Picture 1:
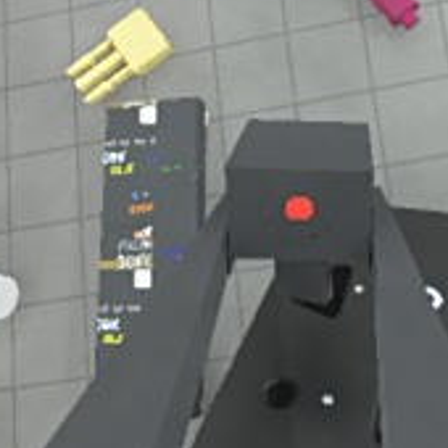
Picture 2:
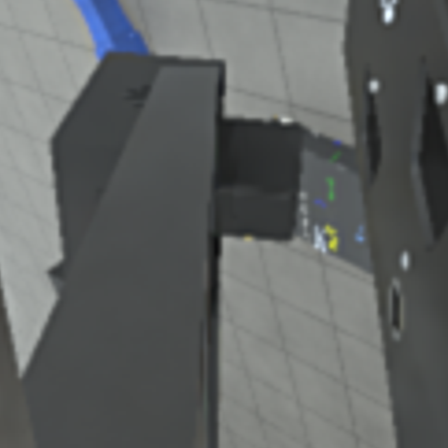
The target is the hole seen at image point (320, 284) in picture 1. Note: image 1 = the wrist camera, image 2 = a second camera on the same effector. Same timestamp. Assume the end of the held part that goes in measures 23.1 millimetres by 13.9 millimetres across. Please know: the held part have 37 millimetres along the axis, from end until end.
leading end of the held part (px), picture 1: [304, 278]
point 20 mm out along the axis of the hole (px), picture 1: [319, 227]
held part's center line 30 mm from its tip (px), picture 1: [304, 169]
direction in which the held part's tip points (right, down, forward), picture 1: [-0.04, 0.90, 0.44]
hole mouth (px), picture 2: [369, 133]
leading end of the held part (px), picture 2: [298, 188]
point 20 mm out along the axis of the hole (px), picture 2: [258, 132]
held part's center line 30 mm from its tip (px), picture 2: [125, 172]
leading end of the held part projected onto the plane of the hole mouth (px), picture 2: [376, 188]
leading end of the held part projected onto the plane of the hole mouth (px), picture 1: [306, 316]
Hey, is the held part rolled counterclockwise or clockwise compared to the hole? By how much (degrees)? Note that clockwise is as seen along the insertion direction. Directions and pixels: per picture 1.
counterclockwise, 11 deg
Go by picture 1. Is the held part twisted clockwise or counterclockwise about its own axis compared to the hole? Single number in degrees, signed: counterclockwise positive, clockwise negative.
11
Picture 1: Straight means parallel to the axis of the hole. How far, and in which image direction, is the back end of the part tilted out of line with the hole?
2° to the right
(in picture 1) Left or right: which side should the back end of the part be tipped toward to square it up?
Left
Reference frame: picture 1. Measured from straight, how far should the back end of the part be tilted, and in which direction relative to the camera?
6°, toward the camera
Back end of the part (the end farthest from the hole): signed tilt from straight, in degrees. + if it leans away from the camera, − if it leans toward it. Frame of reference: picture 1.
6°
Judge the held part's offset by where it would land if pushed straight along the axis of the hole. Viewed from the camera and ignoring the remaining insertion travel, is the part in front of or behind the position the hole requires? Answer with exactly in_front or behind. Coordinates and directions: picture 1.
in_front
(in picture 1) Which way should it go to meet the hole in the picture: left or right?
Right
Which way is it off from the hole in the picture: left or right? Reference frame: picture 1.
Left
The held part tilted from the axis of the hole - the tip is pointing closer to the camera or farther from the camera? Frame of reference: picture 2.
closer
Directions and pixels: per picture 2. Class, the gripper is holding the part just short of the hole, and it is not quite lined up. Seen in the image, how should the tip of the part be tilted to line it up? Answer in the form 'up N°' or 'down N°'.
up 5°
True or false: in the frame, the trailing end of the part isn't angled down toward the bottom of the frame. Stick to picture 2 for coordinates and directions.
True
